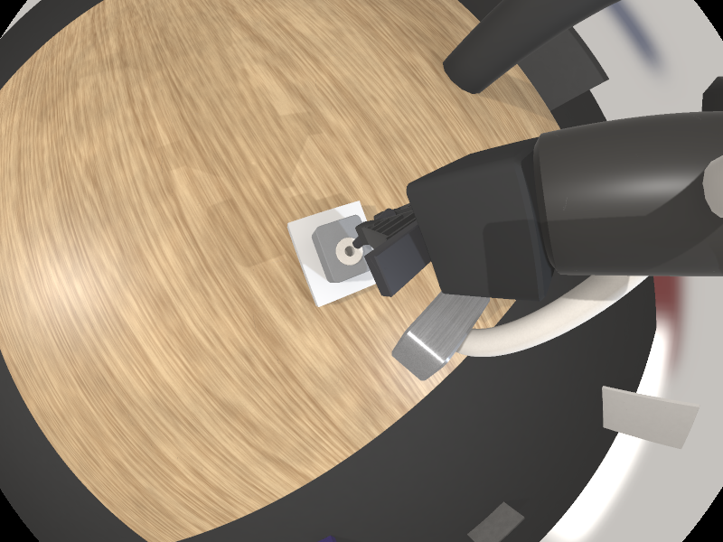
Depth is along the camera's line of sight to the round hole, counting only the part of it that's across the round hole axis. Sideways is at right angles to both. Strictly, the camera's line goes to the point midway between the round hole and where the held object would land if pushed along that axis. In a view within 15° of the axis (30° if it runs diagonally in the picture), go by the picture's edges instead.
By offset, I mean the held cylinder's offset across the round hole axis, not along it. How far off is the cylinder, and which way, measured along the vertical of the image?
2 mm toward the top
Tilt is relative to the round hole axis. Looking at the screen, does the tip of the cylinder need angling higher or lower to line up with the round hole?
Higher
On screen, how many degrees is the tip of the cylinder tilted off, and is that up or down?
10°, down
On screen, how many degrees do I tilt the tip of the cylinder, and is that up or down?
10°, up
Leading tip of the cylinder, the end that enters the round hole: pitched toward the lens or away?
Toward the lens
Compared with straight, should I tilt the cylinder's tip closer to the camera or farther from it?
Farther from the camera.
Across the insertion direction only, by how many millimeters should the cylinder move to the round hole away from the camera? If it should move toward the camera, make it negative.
-5 mm
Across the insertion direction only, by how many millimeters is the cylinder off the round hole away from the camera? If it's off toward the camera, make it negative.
+5 mm
